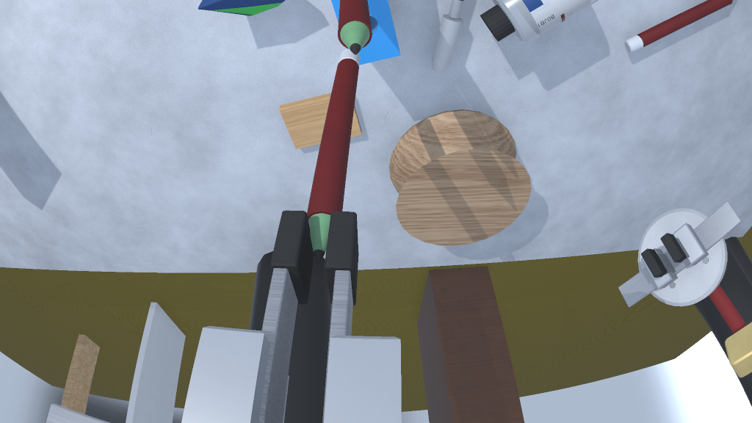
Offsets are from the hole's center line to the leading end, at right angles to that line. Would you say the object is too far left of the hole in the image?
Yes
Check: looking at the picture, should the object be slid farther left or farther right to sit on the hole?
Farther right
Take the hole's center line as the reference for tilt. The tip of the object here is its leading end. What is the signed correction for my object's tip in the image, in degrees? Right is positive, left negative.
-5°
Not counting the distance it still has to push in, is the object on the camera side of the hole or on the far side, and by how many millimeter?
On the far side, 13 mm.
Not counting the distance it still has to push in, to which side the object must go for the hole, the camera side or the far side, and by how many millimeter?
To the camera side, 13 mm.
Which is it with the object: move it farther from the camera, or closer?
Move it closer to the camera, 13 mm.
